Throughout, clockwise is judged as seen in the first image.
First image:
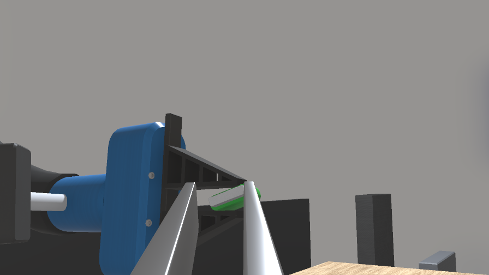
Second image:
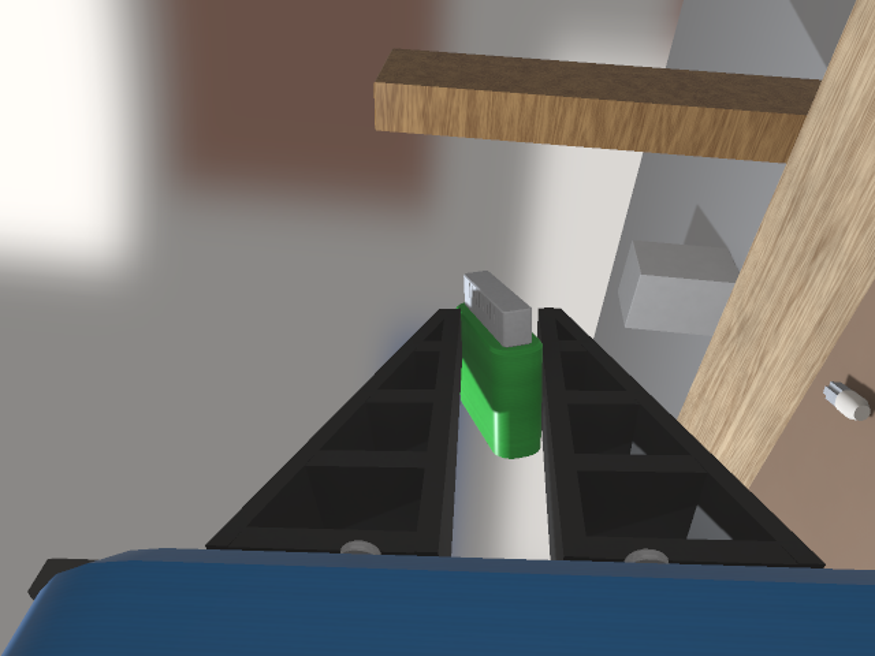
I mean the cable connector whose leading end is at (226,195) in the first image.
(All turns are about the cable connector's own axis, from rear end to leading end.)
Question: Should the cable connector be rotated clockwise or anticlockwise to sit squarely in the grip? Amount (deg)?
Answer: clockwise, 20 deg
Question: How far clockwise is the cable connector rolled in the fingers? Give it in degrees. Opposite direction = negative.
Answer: -20
